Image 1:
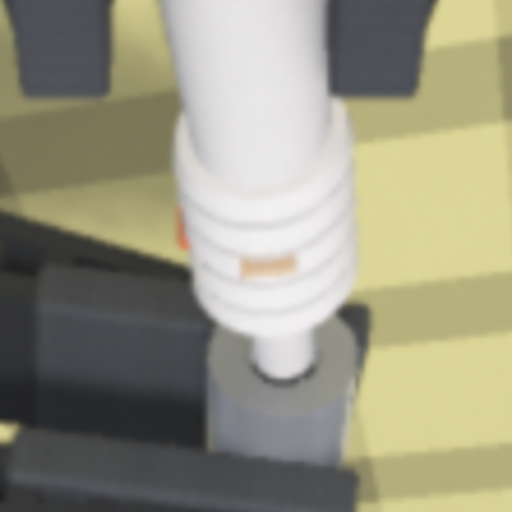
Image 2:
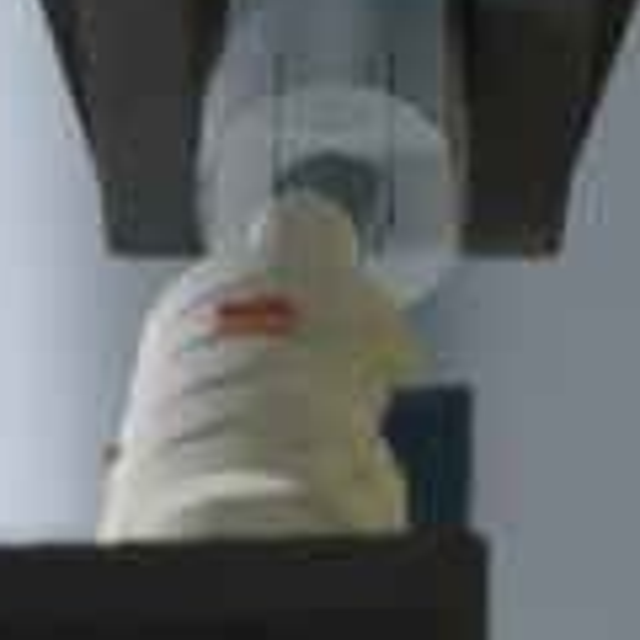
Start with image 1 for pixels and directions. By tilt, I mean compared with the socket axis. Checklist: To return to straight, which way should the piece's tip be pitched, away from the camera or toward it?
The tip should be pitched 4° toward the camera.
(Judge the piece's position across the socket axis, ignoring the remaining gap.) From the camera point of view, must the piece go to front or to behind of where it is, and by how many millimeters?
To behind, 1 mm
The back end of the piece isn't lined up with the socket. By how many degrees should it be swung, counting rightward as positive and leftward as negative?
+6°
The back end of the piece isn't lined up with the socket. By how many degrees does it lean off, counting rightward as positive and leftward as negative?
-6°
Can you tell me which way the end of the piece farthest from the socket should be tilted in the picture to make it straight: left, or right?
Right
